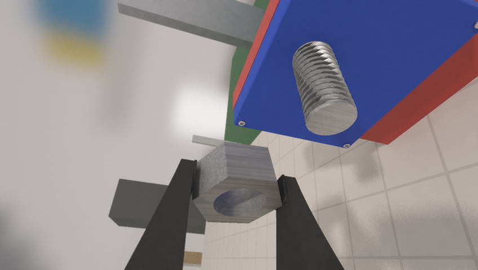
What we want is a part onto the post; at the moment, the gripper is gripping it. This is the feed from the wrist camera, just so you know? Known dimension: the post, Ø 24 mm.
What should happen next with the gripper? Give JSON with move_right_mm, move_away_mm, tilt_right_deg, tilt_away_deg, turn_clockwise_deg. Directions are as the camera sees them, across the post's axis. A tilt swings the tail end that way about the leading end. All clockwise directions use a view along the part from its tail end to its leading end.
{"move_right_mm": 49.9, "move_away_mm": -17.1, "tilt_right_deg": -8, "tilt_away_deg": 5, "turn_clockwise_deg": 0}
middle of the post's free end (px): (331, 120)
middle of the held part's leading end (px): (235, 168)
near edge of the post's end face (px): (333, 104)
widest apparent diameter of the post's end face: 50 px
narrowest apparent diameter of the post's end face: 29 px
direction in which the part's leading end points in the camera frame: [-0.12, -0.70, 0.71]
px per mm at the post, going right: 2.2
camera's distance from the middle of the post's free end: 12.5 cm
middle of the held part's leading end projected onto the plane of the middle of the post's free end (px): (235, 153)
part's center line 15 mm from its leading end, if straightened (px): (234, 195)
